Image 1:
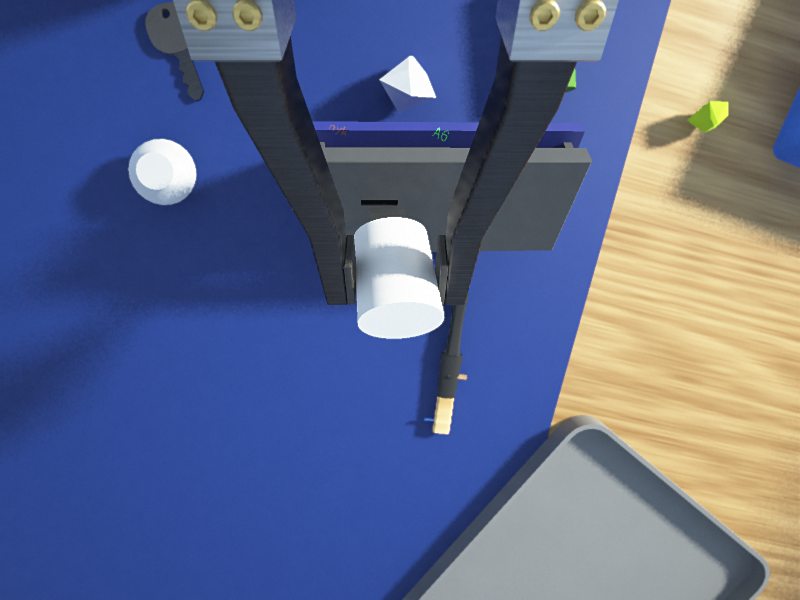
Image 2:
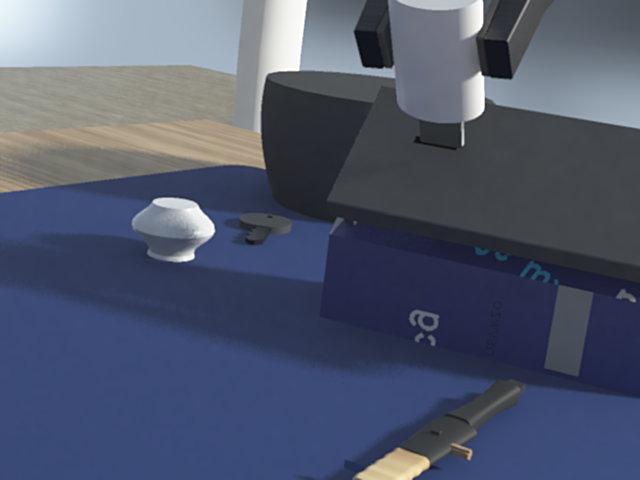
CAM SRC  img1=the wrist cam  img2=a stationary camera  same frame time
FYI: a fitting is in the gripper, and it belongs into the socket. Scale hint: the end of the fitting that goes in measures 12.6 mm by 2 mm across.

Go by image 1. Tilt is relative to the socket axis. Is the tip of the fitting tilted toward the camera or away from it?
away
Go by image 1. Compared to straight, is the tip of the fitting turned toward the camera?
No
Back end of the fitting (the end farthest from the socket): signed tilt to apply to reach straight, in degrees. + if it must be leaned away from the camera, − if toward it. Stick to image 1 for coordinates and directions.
7°
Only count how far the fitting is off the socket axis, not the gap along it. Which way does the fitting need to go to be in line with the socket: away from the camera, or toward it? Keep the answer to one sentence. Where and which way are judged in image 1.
It needs to go toward the camera.
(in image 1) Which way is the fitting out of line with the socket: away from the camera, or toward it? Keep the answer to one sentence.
It is out of line away from the camera.
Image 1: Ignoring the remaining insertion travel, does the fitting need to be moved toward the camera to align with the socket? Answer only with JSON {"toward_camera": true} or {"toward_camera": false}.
{"toward_camera": true}
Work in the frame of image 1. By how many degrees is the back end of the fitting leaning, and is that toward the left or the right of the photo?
2°, toward the right.
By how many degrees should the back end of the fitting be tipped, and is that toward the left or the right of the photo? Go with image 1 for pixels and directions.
2°, toward the left.
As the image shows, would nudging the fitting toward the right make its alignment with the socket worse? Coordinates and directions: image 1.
Yes
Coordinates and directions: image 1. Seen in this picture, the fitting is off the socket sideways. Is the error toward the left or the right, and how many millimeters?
Toward the right, 3 mm
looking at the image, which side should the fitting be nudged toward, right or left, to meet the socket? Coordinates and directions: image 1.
left
